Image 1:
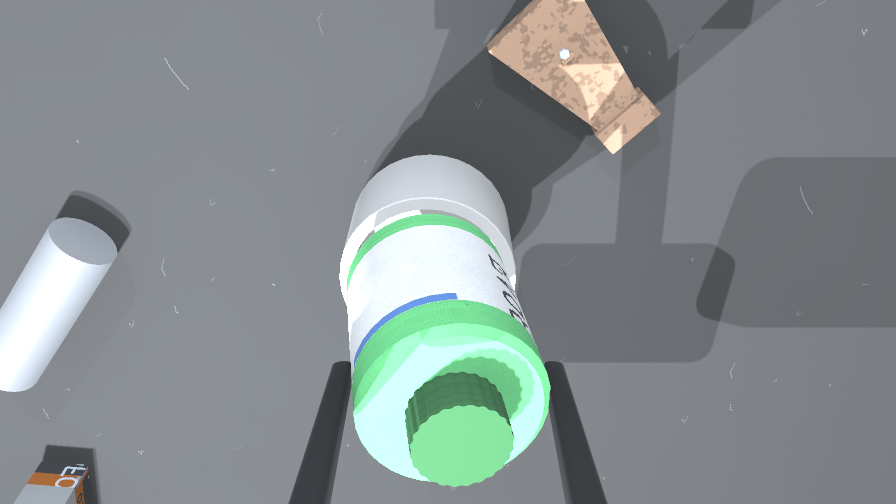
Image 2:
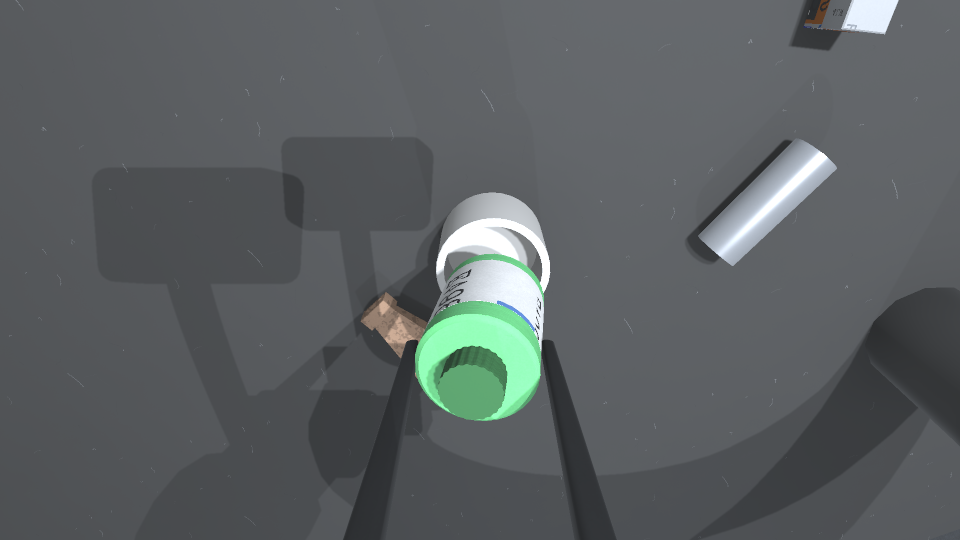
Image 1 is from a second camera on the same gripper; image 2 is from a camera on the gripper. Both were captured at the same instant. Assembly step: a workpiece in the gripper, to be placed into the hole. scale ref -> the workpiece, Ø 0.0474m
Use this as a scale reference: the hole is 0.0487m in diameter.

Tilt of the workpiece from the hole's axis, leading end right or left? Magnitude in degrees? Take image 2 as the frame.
Right, 8°

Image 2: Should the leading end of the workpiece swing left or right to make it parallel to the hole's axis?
Left

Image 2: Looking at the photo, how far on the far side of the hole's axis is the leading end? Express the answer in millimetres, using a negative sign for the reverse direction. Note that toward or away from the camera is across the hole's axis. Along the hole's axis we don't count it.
6.7

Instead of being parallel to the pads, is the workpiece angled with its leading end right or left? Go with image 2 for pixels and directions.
Right

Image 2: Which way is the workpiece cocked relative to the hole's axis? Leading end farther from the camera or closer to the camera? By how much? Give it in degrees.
Farther, 3°

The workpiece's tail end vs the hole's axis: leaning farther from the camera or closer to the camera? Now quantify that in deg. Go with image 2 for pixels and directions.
Closer, 3°

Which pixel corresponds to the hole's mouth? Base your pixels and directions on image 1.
[427, 279]

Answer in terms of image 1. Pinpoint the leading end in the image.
[425, 281]

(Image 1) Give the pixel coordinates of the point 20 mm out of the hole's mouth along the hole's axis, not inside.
[426, 310]

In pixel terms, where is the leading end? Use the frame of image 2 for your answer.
[494, 298]

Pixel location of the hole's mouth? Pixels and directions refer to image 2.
[493, 272]

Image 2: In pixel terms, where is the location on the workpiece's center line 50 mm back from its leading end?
[479, 356]

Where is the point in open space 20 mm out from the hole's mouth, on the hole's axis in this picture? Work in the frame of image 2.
[494, 291]

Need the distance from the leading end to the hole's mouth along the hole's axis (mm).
14.3 mm

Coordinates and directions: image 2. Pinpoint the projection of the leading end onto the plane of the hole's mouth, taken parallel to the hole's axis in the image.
[493, 284]

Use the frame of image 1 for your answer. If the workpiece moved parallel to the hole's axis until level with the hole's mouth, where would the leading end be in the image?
[426, 260]
